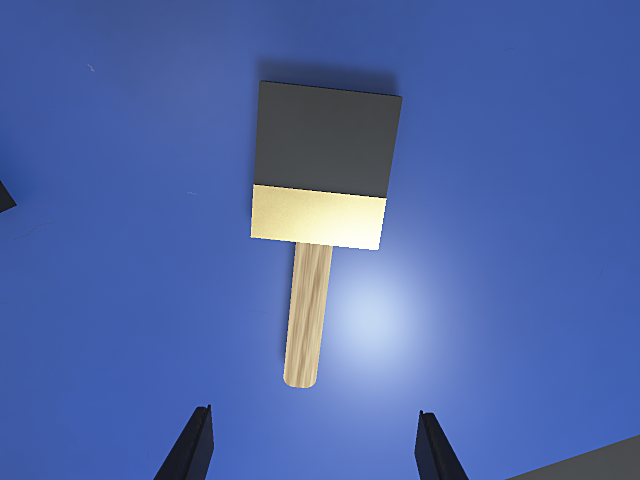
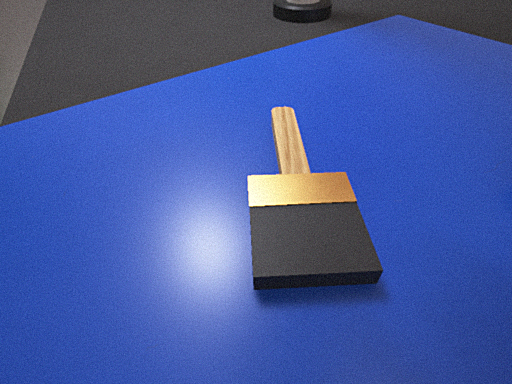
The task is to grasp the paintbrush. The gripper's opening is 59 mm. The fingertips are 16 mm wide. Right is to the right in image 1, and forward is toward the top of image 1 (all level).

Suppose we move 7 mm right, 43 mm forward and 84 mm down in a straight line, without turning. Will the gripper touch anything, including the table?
No.
